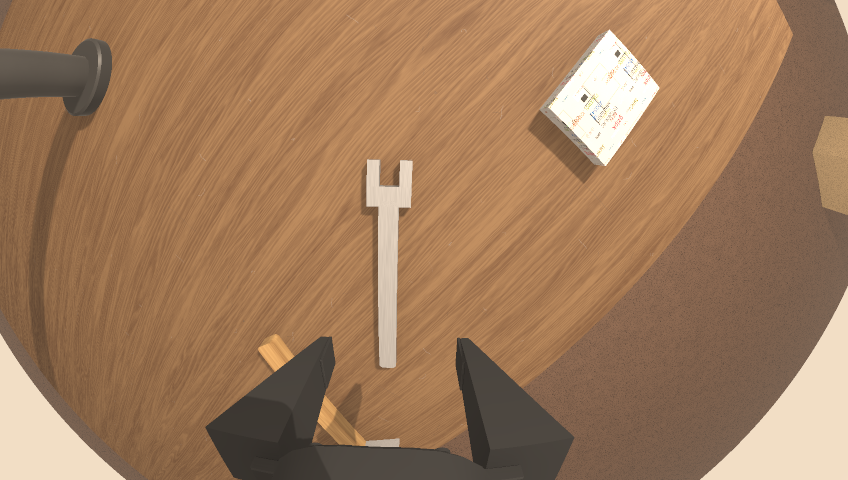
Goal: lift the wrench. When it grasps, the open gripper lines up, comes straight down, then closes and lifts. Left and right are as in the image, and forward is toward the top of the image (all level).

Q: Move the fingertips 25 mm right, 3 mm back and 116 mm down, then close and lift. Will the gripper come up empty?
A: Yes.

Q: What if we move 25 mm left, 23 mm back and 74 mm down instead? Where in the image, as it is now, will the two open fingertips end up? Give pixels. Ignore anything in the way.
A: [326, 317] and [409, 319]

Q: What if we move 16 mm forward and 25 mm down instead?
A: [339, 300] and [452, 301]

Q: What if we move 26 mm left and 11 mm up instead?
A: [279, 358] and [403, 365]

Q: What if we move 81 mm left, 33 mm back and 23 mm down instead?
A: [233, 361] and [318, 370]

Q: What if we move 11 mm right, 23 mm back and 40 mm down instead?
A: [367, 343] and [464, 343]

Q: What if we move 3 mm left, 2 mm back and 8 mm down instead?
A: [332, 344] and [449, 345]

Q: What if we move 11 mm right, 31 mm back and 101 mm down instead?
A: [378, 310] and [453, 310]

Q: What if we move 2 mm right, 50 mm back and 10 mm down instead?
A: [352, 405] and [453, 406]
